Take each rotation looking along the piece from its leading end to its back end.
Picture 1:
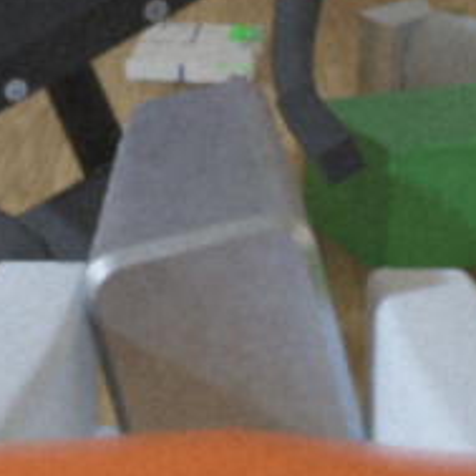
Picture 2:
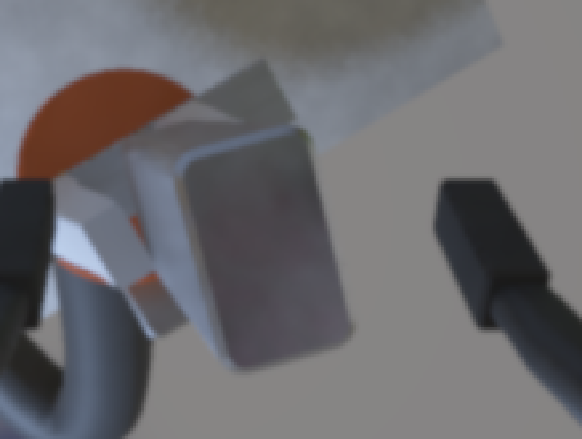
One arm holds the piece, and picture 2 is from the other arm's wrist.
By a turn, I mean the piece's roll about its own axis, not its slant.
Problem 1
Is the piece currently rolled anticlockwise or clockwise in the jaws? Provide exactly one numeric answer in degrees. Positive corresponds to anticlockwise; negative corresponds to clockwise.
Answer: -15
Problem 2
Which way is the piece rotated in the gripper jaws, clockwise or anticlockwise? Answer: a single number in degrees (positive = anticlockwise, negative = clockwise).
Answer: -15
